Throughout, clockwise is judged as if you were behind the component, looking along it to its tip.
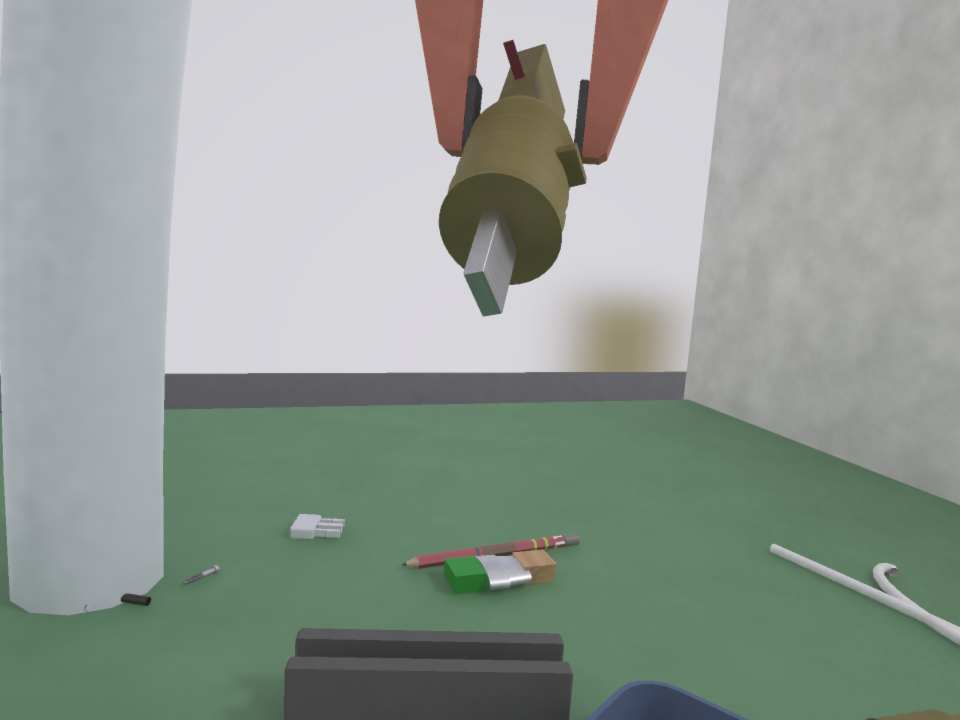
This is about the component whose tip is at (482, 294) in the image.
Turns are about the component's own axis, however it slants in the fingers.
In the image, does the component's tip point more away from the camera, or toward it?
toward
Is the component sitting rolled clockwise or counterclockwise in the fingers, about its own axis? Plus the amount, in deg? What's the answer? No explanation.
18 degrees clockwise
